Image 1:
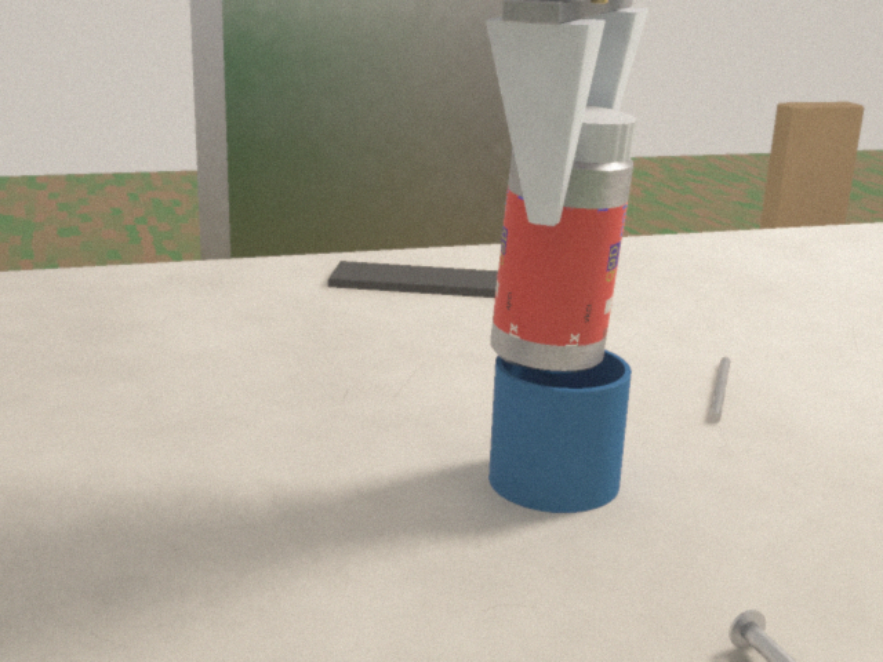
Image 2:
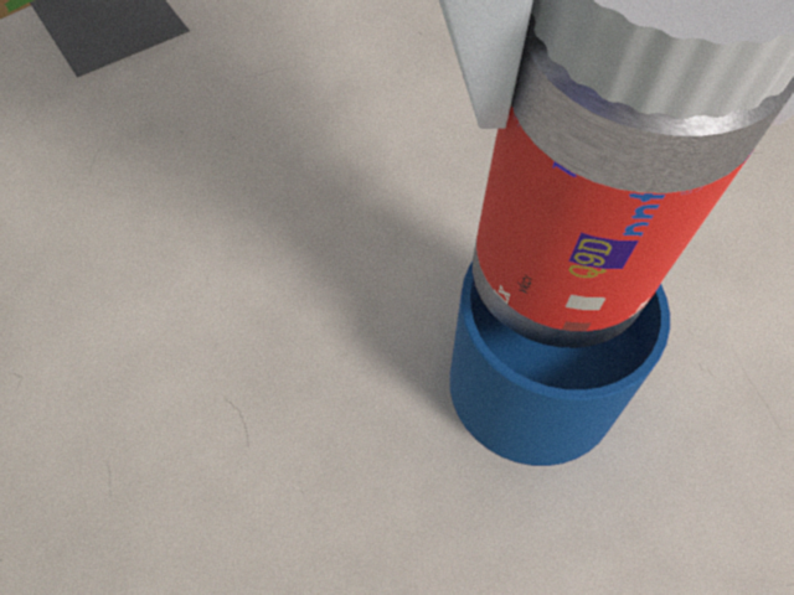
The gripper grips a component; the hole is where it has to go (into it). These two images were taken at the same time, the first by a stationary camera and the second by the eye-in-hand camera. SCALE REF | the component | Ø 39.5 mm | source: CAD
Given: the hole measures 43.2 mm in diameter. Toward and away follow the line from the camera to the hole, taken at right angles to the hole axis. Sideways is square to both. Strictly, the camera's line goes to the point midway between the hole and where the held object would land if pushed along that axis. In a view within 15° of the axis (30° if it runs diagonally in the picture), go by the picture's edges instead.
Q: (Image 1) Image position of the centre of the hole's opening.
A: (563, 364)

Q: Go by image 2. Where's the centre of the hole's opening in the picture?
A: (564, 302)

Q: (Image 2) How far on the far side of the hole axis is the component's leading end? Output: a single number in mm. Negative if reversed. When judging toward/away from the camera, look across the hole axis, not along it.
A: 5

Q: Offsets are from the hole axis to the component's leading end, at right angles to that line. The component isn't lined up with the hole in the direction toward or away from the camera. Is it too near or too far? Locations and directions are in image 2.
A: Too far

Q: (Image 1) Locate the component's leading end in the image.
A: (545, 353)

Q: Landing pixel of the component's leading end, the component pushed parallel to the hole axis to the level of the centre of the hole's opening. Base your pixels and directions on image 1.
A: (545, 362)

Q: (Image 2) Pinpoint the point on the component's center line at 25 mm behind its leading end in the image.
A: (584, 209)

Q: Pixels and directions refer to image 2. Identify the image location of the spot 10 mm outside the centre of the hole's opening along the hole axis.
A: (574, 279)

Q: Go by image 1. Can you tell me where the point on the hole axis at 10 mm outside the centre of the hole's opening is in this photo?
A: (565, 337)

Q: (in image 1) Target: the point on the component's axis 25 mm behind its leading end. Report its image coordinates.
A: (555, 285)

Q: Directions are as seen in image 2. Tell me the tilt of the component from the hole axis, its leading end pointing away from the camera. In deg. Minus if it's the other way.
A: 3

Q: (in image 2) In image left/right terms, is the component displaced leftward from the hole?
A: Yes

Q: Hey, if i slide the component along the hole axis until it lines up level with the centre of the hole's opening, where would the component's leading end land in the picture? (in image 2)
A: (555, 280)

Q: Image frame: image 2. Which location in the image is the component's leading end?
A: (558, 272)

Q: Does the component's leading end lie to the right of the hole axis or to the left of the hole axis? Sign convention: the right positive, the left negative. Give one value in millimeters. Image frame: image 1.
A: -6

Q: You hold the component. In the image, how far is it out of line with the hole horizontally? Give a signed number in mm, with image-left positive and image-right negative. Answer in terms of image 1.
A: +6 mm
